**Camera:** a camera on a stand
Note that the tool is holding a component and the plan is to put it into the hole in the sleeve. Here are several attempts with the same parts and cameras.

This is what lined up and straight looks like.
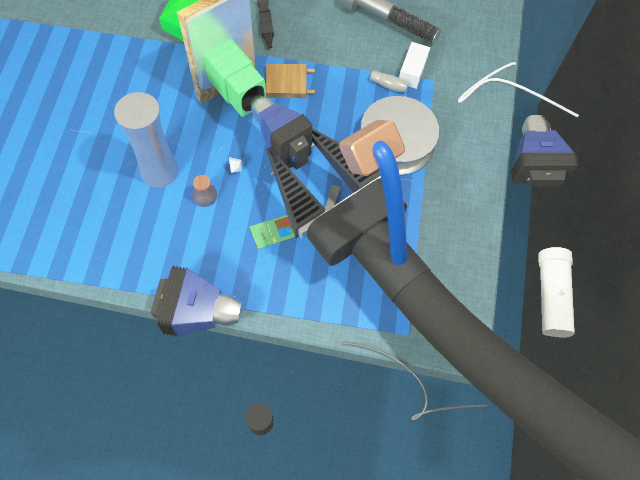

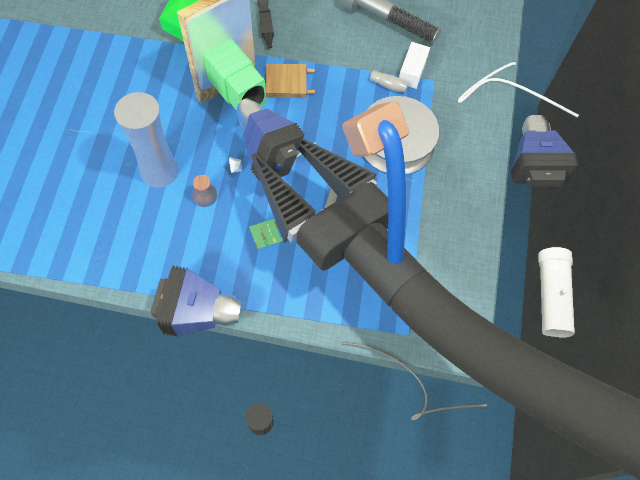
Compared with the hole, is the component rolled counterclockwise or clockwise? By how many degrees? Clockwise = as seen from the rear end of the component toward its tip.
clockwise, 17°

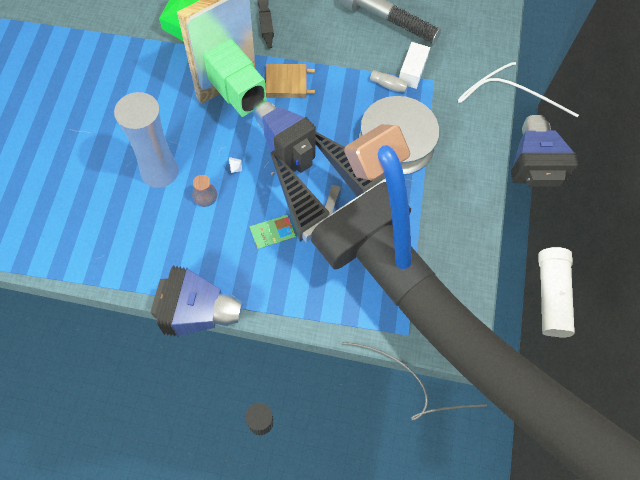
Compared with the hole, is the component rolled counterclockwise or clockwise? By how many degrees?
0°
